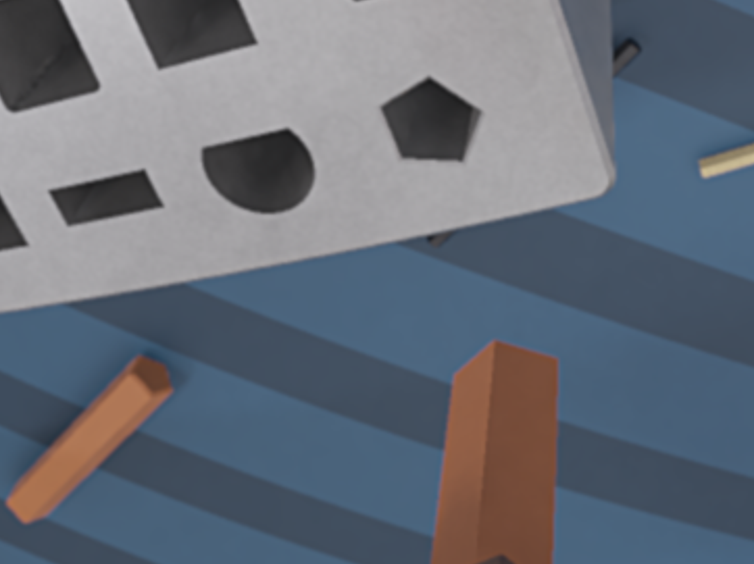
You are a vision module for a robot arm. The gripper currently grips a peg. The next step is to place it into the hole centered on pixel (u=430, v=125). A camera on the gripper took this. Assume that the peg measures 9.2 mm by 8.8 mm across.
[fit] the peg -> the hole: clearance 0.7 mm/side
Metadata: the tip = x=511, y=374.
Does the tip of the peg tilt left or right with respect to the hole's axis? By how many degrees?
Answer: left, 1°
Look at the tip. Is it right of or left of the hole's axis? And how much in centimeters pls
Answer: right, 1.13 cm
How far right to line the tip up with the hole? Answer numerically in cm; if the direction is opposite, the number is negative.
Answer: -1.13
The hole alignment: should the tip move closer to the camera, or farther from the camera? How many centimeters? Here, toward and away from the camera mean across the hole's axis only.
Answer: closer, 0.49 cm
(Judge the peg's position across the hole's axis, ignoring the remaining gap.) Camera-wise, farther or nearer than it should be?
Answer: Farther
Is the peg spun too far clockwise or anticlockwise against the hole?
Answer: anticlockwise
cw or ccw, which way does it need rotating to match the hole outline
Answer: cw
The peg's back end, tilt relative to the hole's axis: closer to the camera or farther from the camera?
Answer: farther
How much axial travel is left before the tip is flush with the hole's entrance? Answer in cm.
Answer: 3.07 cm
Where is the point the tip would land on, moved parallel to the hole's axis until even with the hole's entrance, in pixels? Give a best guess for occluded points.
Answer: x=528, y=180
